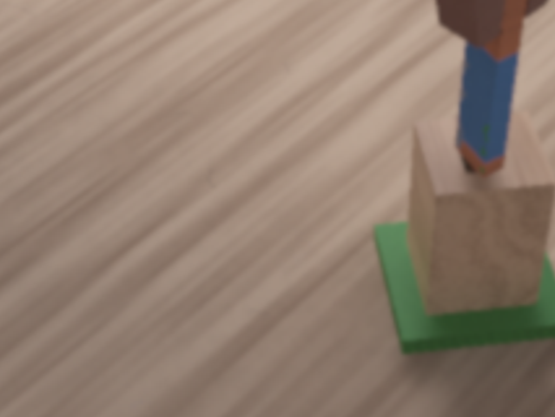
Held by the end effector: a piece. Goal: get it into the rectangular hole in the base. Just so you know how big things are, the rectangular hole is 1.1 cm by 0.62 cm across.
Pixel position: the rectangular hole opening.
(474, 153)

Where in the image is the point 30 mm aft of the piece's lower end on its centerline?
(491, 49)

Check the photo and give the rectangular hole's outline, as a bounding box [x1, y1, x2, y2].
[453, 134, 496, 173]

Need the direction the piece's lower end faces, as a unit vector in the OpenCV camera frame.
[0.05, 0.66, 0.75]

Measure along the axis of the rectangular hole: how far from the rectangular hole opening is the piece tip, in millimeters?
1.3 mm

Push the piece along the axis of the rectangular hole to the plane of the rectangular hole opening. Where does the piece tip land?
(478, 164)

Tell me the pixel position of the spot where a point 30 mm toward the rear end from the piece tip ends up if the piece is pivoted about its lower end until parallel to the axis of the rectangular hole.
(492, 38)

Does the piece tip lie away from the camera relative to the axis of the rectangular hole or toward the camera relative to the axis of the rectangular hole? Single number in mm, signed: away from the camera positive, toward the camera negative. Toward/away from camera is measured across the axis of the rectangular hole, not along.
-3.1

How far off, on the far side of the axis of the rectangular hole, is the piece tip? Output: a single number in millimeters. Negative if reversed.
-3.1

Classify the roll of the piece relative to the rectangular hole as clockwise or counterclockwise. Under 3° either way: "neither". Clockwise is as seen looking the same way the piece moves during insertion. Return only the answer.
counterclockwise

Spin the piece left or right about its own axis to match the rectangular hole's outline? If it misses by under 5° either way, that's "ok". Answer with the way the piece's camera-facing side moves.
left

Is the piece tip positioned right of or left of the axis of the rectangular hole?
right

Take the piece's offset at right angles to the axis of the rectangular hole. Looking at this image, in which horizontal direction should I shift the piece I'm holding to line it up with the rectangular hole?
To the left.

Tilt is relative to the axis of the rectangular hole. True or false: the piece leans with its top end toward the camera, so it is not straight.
True

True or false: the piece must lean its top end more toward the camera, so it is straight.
False
